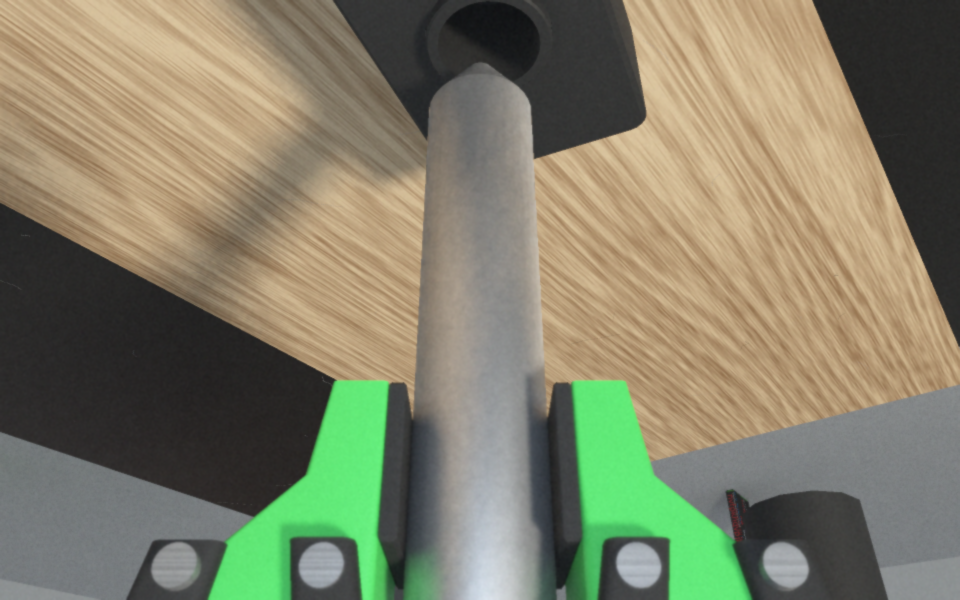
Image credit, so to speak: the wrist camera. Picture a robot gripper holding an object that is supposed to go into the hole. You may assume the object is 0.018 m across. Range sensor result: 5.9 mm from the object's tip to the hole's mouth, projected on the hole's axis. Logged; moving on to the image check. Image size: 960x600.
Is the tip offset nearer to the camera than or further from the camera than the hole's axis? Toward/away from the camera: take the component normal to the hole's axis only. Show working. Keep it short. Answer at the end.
Tip at (480, 73), hole at (488, 46)
Gap along the axis ≈ 5.9 mm
Pushed straight in, it lands at (479, 52)
Its miss has a component of 6.4 px further from the camera
Scale that way ≈ 4.41 px/mm
Offset = 6.4 / 4.41 = 1.5 mm
Final answer: further

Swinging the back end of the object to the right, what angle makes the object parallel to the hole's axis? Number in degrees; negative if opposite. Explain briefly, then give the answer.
Tip at (480, 73)
50 mm back along its center line: (480, 299)
If it were straight, that would be at (481, 299)
The difference has a component of 1.5 px to the left
At about 6.76 px/mm, that's 1.5 / 6.76 = 0.2 mm
Its back end leans asin(0.2 / 50) = 0° that way
Final answer: 0

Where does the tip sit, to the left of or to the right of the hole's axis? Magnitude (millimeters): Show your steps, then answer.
Tip at (480, 73), hole at (488, 46)
Gap along the axis ≈ 5.9 mm
Pushed straight in, it lands at (479, 52)
Its miss has a component of 9.1 px to the left
Scale that way ≈ 5.33 px/mm
Offset = 9.1 / 5.33 = 1.7 mm
Final answer: 1.7 mm left

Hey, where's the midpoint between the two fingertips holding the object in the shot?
(480, 419)

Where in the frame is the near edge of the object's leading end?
(479, 62)

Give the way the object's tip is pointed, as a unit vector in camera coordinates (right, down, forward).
[0.00, -0.83, 0.56]

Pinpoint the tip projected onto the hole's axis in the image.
(489, 67)

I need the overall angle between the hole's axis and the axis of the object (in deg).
0
